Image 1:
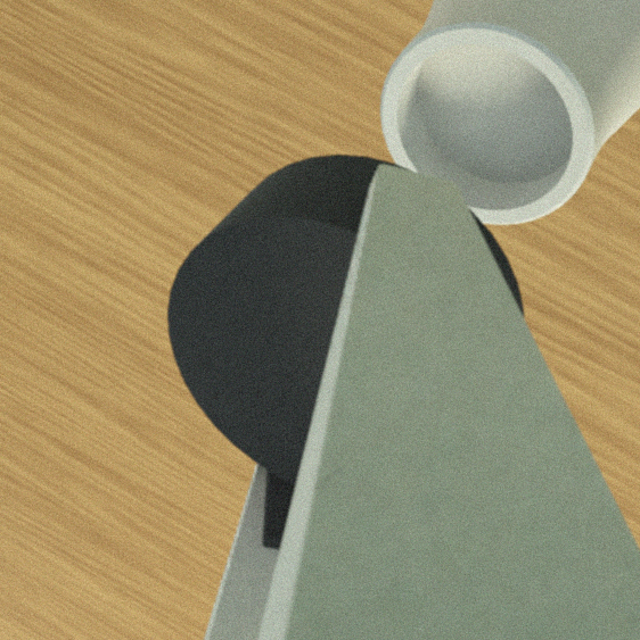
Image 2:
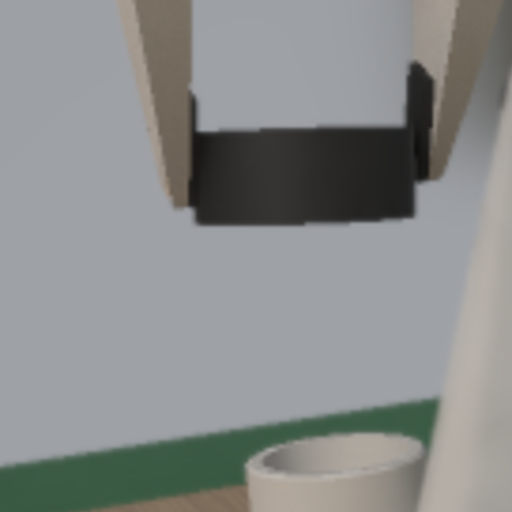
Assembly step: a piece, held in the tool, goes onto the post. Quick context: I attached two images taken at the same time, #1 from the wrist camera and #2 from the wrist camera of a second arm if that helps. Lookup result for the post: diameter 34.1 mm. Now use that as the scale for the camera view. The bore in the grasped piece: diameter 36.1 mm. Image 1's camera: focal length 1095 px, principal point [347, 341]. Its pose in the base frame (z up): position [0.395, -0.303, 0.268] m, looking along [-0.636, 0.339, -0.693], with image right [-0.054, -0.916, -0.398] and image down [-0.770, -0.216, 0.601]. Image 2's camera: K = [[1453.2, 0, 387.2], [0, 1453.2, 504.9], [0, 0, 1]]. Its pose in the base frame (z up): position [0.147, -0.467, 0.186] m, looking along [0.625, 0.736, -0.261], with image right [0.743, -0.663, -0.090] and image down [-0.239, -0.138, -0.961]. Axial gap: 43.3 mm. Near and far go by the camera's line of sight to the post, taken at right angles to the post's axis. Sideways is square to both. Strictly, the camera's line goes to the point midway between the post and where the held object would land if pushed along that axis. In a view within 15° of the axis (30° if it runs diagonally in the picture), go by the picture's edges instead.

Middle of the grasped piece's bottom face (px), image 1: [370, 299]
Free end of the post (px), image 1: [482, 131]
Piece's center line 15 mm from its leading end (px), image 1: [321, 367]
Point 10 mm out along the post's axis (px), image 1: [460, 163]
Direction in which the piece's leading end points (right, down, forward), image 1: [0.39, -0.55, 0.74]
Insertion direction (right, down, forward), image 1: [0.40, -0.60, 0.69]
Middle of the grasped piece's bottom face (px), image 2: [305, 220]
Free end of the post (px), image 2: [335, 453]
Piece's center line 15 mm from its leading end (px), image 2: [301, 134]
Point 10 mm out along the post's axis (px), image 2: [330, 401]
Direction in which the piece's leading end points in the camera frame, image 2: [0.03, 0.97, 0.23]
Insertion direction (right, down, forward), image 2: [0.09, 0.96, 0.26]
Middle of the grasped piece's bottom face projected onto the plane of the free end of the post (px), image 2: [329, 454]
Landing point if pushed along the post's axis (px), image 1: [478, 136]

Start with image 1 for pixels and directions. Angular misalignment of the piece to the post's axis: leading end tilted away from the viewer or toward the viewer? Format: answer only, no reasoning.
Away

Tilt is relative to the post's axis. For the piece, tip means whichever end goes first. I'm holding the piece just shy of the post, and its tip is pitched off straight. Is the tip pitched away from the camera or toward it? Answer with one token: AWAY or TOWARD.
AWAY

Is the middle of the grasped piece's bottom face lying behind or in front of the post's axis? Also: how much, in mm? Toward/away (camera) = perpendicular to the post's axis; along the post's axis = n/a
Behind, 1 mm

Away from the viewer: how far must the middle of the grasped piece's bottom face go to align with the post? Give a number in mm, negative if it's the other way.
-1

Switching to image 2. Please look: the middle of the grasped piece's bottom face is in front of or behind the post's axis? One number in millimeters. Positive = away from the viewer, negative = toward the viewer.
0
